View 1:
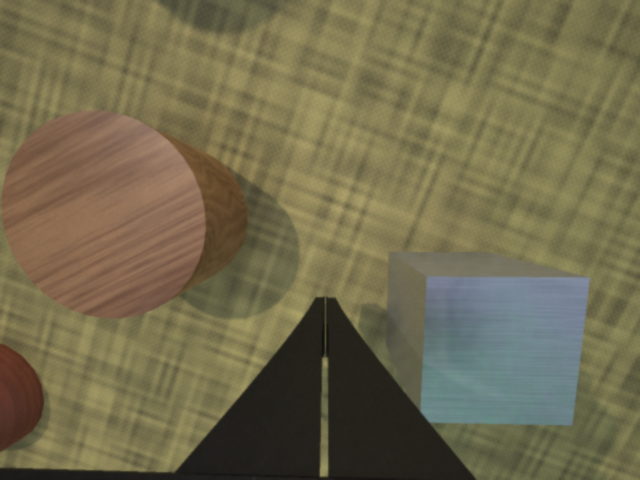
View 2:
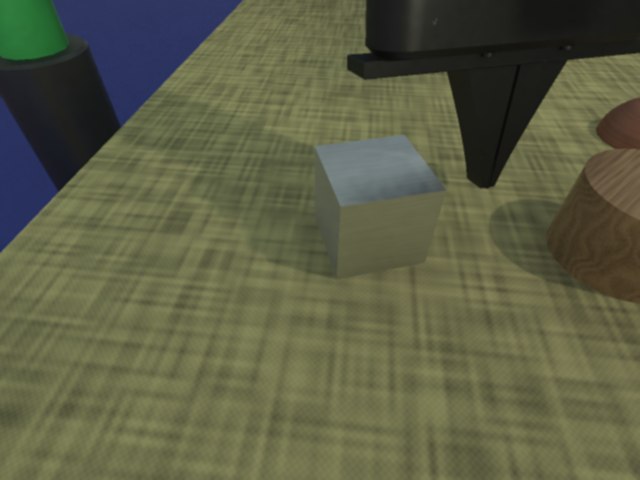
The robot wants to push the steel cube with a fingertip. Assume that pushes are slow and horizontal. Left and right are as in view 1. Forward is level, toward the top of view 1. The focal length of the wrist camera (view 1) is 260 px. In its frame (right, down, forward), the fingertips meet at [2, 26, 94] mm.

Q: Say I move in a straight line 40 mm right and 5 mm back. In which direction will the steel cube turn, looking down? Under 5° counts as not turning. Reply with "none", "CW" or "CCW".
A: none

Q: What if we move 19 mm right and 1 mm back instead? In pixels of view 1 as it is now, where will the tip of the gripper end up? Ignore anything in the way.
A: [378, 314]
